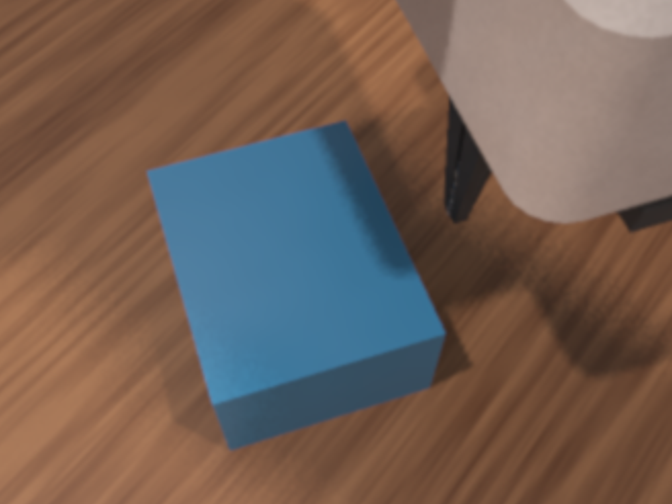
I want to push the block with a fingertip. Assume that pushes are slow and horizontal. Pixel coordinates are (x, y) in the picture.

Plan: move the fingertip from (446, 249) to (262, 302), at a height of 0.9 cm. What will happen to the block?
It slides along with almost no turn.

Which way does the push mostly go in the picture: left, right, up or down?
left
